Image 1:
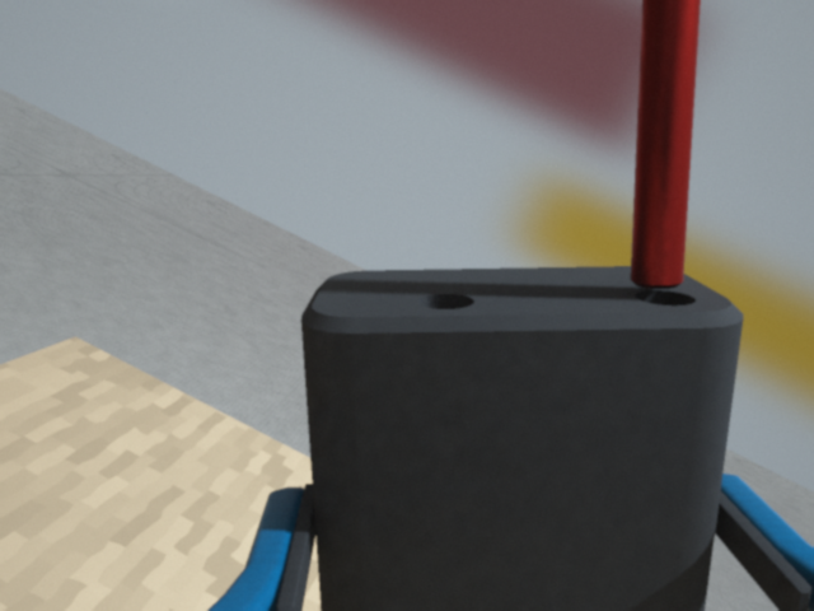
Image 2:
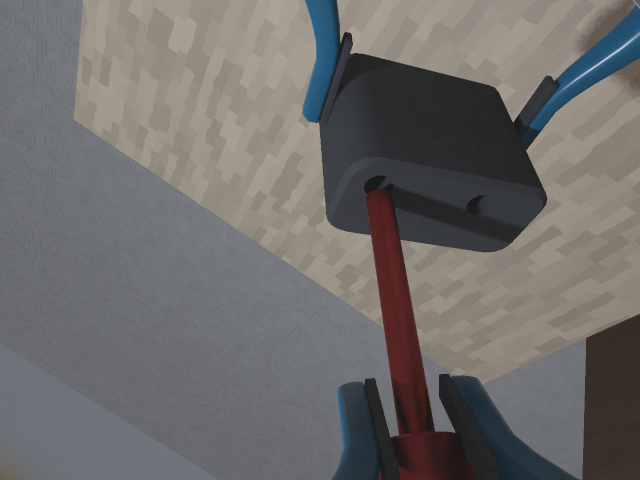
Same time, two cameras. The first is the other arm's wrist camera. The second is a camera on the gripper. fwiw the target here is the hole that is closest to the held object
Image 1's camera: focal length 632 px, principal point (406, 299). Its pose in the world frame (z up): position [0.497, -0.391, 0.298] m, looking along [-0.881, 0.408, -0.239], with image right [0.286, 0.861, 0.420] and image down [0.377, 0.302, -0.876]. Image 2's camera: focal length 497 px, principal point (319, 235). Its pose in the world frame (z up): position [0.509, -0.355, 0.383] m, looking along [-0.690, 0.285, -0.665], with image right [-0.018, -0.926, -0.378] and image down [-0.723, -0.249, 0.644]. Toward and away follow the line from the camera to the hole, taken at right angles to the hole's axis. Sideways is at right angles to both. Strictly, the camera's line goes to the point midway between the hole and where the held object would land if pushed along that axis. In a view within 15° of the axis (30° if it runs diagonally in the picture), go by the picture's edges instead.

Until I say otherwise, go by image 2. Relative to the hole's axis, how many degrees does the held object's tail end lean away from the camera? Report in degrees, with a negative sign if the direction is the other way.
+3

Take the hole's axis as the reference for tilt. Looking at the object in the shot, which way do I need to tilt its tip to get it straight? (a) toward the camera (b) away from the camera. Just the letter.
b

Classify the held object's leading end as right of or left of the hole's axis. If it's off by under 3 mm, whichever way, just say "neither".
neither

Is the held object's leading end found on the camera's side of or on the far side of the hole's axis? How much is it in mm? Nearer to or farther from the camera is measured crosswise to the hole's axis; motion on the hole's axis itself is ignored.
Far side, 1.9 mm

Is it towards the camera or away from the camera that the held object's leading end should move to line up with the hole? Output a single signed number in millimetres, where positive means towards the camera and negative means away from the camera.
+1.9

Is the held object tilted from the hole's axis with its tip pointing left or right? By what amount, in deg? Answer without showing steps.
Right, 1°
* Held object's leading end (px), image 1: (656, 284)
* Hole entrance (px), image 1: (665, 297)
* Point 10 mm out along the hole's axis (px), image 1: (672, 217)
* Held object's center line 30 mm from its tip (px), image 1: (669, 31)
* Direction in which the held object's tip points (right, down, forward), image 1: [0.04, 0.97, 0.22]
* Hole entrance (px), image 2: (379, 186)
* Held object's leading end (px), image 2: (378, 195)
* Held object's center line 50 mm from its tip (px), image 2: (413, 411)
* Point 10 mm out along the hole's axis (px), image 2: (384, 218)
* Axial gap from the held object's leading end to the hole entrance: 1.2 mm
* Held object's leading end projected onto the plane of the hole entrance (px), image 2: (378, 192)
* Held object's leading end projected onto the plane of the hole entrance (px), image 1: (655, 293)

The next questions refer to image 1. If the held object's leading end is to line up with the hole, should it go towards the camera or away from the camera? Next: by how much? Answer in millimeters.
Towards, 1.5 mm

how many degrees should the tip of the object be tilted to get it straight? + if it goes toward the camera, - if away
-2°
